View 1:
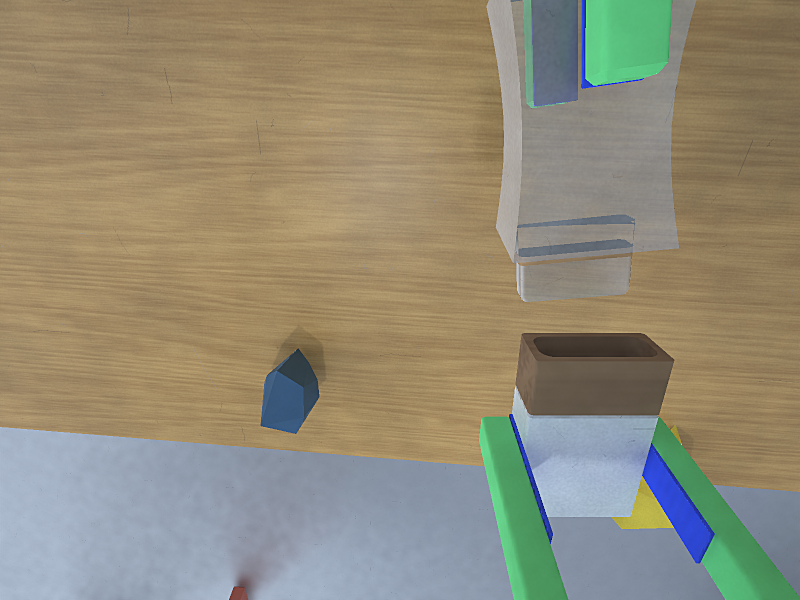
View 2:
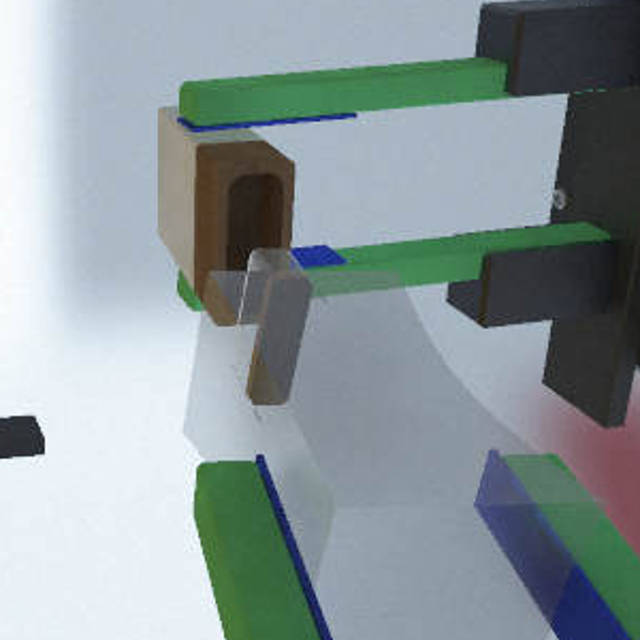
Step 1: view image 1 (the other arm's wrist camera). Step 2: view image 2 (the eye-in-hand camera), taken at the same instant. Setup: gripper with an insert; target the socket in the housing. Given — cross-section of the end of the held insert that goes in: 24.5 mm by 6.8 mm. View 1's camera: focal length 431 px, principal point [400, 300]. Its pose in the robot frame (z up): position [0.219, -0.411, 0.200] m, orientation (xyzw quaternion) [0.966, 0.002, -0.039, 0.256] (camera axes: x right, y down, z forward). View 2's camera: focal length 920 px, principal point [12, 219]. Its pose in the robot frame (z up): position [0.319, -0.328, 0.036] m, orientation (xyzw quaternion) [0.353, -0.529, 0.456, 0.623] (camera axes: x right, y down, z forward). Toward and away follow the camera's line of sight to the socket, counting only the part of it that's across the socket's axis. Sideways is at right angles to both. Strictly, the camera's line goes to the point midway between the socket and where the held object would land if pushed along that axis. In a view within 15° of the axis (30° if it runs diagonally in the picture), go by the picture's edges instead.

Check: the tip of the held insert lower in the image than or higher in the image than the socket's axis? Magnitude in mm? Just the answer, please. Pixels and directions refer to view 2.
lower, 6.4 mm
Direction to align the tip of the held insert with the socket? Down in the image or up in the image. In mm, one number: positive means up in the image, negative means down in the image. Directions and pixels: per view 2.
6.4
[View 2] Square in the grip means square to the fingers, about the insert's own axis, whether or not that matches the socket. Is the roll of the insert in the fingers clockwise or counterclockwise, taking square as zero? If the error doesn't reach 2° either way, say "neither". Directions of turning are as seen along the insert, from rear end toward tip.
clockwise
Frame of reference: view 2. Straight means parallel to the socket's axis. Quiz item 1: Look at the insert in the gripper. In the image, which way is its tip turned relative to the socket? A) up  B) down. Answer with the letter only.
A
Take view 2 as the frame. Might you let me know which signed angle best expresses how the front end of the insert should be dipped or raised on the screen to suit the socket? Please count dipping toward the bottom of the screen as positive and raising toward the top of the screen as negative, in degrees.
+7°
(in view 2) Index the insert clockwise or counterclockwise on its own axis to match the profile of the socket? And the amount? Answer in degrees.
counterclockwise, 5°
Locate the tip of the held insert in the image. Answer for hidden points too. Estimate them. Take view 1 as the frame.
[571, 293]
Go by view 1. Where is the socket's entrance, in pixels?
[593, 346]
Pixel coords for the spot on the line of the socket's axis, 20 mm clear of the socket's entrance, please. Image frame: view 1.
[609, 267]
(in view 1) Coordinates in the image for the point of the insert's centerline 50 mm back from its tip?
[577, 54]
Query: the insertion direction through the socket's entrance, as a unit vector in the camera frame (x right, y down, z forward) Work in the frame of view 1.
[0.00, 0.92, 0.38]
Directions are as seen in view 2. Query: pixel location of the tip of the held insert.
[258, 307]
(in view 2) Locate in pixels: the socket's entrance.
[253, 246]
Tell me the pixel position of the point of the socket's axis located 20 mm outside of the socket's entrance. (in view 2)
[293, 290]
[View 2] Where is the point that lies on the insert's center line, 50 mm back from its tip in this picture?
[385, 522]
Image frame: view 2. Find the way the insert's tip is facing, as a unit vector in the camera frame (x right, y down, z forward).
[-0.08, -0.45, 0.89]
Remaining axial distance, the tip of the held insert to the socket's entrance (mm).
12.7 mm
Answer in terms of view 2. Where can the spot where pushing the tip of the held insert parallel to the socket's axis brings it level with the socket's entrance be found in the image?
[236, 279]
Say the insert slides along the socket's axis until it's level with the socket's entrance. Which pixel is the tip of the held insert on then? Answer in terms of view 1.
[563, 340]
